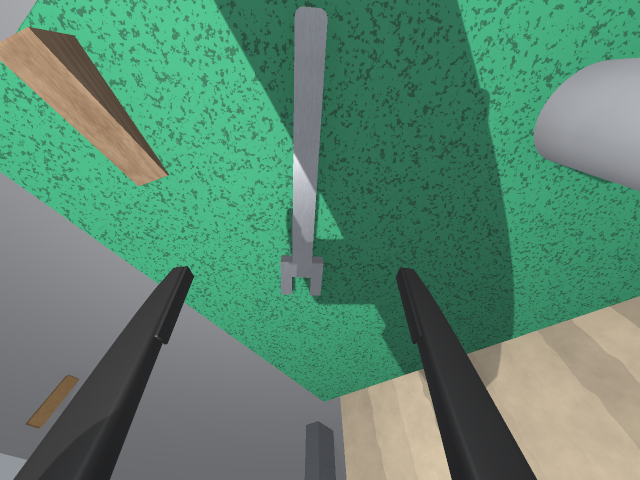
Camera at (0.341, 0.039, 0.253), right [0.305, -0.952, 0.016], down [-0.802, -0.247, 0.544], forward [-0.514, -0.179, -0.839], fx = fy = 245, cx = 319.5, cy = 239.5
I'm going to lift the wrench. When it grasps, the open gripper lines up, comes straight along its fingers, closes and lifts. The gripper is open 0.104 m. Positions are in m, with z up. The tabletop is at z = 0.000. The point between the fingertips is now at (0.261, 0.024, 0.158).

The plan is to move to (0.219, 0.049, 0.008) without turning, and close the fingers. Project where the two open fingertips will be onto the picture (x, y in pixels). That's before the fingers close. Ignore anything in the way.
(224, 204) and (320, 205)

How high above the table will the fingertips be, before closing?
0.008 m

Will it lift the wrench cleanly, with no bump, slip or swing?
Yes
